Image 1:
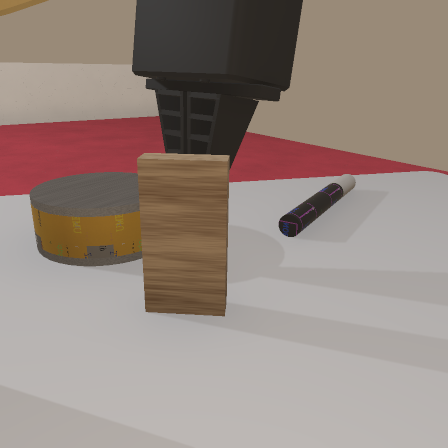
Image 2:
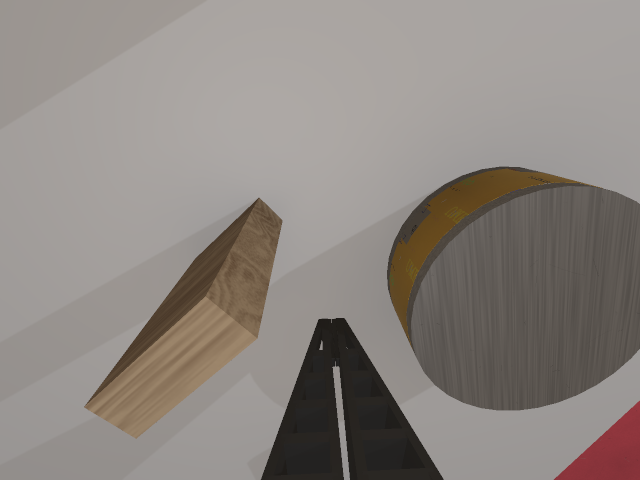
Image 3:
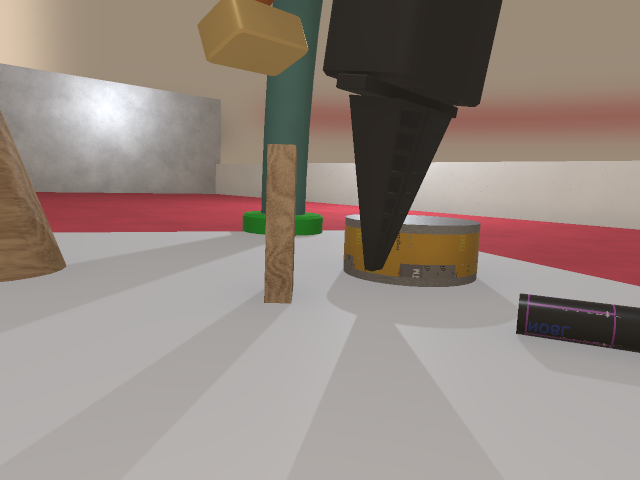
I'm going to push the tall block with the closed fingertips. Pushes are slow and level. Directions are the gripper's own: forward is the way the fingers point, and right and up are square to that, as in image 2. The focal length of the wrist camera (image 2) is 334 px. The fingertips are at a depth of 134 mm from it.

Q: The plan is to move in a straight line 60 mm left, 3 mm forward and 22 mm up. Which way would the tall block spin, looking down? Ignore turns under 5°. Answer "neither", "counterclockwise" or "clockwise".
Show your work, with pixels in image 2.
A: The push goes from [331, 322] to [171, 278].
In image 2, it goes mostly left.
The center of mass is at [214, 284]. Projected to the push's height, it's at [231, 252].
The push's line passes below the center of mass.
Pushing left, below the center of mass, turns it clockwise.
Answer: clockwise

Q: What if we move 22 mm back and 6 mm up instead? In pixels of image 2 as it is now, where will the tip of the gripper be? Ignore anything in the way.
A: [336, 356]

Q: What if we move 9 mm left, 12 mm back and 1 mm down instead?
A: [309, 348]

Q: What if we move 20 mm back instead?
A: [335, 363]
